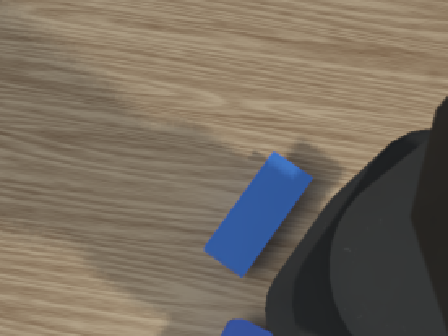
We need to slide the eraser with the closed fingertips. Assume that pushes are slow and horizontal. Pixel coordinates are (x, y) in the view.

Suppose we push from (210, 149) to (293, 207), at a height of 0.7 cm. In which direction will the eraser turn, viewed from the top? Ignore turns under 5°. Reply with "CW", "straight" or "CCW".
CW
